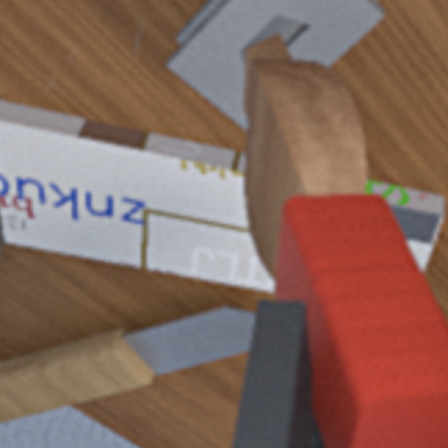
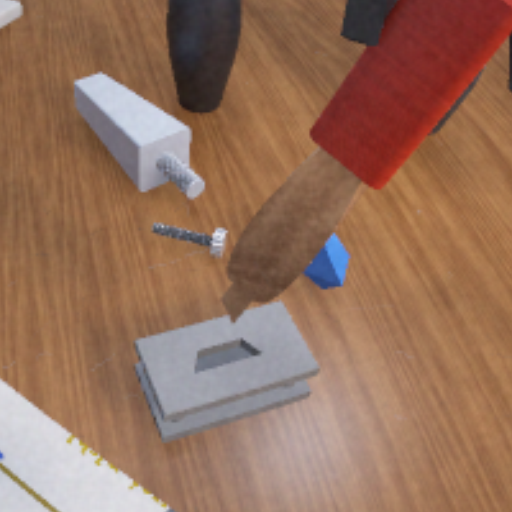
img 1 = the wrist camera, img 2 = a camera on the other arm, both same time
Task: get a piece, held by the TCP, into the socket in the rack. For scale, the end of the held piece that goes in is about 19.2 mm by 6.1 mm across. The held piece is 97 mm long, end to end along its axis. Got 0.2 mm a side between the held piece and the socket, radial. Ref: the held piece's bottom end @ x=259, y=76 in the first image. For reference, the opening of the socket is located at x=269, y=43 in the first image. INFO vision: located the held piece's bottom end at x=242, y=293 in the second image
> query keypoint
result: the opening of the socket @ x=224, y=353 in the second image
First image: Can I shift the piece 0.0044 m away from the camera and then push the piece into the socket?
No. Swing the piece's tail end 17.4 degrees left and 7.7 degrees away from the camera, pivoting on its tip. Roll it 35.2 degrees clockwise, as seen from its tail end. Then make that move, and push it straight in.
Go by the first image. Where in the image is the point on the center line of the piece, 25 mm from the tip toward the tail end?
x=287, y=145
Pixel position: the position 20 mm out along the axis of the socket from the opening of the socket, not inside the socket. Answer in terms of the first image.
x=257, y=94
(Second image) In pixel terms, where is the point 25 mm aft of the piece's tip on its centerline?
x=289, y=234
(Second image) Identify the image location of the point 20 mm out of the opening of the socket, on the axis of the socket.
x=231, y=306
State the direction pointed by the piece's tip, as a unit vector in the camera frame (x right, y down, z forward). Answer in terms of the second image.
[-0.30, 0.51, 0.81]
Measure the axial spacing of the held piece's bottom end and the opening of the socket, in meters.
0.0207
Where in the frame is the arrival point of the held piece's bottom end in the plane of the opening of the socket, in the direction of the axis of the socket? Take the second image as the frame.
x=233, y=343
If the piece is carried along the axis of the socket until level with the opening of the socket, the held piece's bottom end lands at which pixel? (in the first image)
x=271, y=25
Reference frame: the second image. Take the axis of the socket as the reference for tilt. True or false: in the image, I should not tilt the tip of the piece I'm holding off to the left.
True
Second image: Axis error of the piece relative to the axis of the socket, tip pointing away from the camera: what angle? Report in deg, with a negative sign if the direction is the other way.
3.0
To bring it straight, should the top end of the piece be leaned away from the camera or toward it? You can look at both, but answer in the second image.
Lean it 3.0 degrees away from the camera.
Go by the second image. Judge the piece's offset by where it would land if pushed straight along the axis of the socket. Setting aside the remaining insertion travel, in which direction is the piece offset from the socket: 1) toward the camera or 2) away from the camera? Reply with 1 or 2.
2
